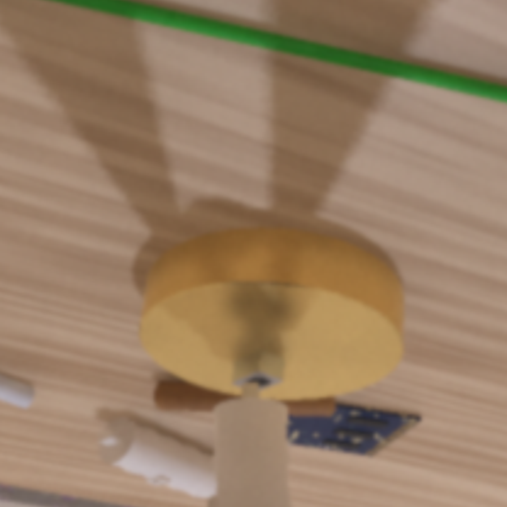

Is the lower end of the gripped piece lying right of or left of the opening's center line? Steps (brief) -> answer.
Tip at (250, 387), opening at (257, 383)
Gap along the axis ≈ 2.0 mm
Pushed straight in, it lands at (250, 380)
Its miss has a component of 6.6 px left
Scale that way ≈ 3.83 px/mm
Offset = 6.6 / 3.83 = 1.7 mm
So: Left
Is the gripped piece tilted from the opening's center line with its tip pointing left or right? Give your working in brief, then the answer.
Tip at (250, 387)
20 mm back along its center line: (251, 462)
If it were straight, that would be at (243, 461)
The difference has a component of 8.3 px right
At about 4.01 px/mm, that's 8.3 / 4.01 = 2.1 mm
Its tail end leans asin(2.1 / 20) = 6° that way, so its tip points left
So: Left
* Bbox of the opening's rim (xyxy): [243, 377, 270, 388]
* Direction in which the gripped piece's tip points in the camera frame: [-0.01, -0.94, 0.34]
